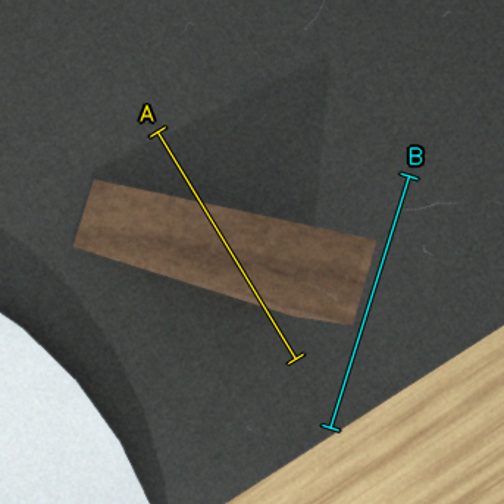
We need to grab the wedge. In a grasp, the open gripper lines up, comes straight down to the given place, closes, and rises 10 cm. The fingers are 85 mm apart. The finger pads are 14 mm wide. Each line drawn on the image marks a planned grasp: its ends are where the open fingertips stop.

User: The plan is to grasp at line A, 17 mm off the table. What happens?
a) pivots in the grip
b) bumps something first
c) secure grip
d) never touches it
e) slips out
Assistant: e
